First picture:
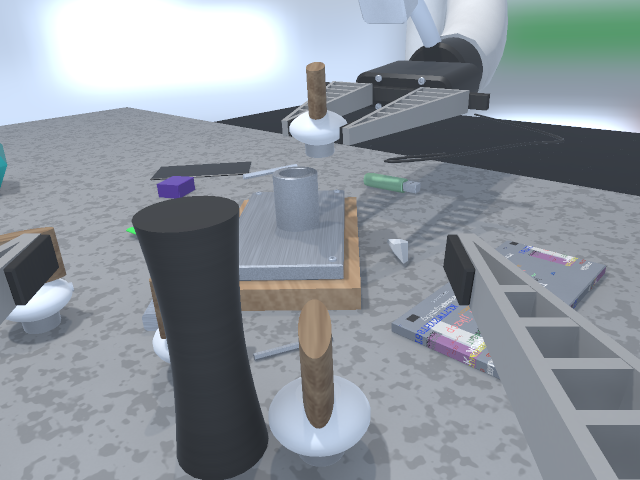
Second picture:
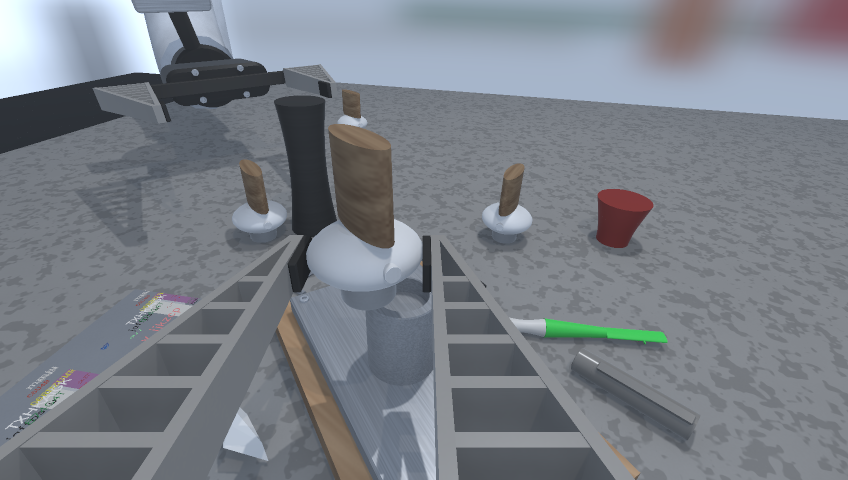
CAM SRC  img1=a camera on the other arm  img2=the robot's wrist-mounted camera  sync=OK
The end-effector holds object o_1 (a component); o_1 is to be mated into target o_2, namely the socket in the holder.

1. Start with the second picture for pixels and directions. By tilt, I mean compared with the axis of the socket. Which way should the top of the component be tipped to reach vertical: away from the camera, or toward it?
toward
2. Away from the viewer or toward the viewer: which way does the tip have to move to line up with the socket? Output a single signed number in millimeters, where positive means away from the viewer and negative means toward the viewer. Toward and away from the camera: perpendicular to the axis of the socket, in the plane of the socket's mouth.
12
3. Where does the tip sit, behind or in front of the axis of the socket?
In front
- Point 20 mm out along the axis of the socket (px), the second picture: (402, 244)
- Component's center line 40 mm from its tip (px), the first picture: (316, 83)
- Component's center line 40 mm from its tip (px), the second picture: (359, 170)
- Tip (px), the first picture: (320, 153)
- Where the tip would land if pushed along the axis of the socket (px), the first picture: (320, 168)
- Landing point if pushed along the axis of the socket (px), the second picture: (370, 316)
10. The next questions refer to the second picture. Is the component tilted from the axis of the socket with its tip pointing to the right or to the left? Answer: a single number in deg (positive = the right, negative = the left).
2
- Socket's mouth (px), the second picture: (402, 293)
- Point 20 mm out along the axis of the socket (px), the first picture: (292, 138)
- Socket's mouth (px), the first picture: (294, 172)
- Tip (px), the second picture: (369, 294)
